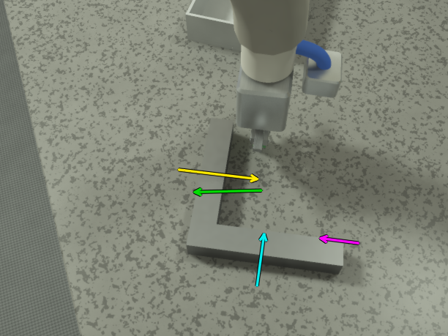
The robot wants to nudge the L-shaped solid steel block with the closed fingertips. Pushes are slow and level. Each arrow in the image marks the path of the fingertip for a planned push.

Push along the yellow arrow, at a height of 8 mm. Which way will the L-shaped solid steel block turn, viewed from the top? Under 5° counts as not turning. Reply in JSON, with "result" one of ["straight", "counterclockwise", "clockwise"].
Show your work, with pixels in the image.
The push goes from (178, 169) to (257, 179).
In the image, it goes mostly right.
The center of mass is at (239, 211).
The push's line passes above the center of mass.
Pushing right, above the center of mass, turns it clockwise.
Answer: {"result": "clockwise"}
